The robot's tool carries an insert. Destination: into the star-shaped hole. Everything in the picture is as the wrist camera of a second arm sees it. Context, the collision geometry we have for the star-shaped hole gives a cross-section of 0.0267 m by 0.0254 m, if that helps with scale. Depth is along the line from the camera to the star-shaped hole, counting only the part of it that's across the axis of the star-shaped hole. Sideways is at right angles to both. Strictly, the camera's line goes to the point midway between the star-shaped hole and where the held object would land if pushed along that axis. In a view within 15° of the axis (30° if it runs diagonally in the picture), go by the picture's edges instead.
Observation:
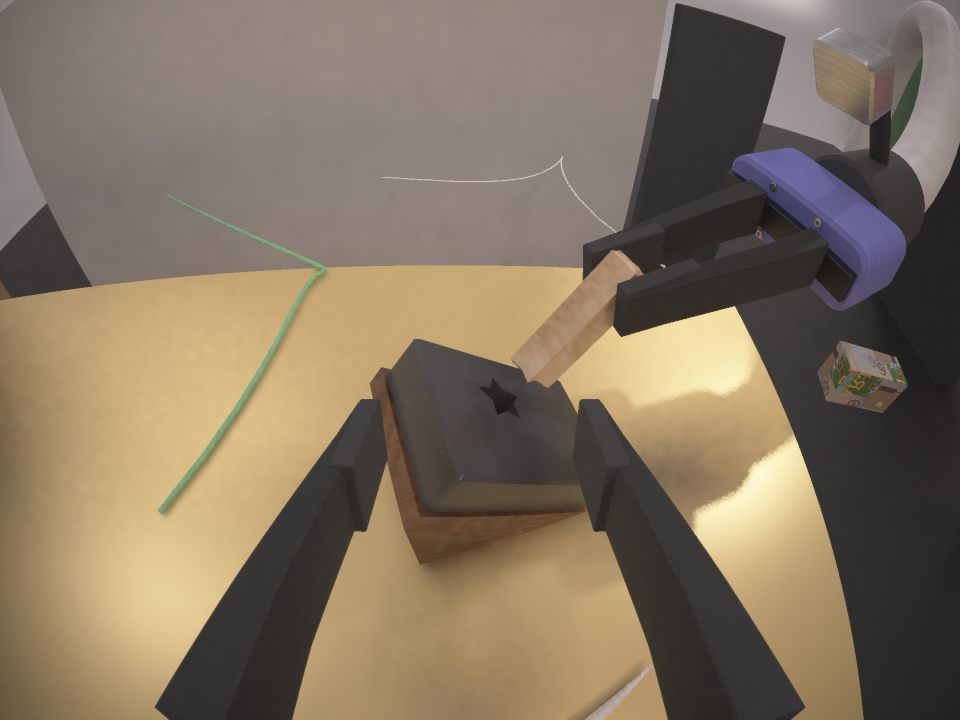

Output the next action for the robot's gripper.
It's lined up and straight, so push it straight in.
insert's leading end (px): (528, 371)
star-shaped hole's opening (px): (501, 398)
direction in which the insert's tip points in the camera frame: [-0.59, 0.65, 0.47]

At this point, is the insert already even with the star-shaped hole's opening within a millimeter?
no
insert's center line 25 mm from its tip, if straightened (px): (564, 334)
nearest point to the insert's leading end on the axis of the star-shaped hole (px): (529, 371)
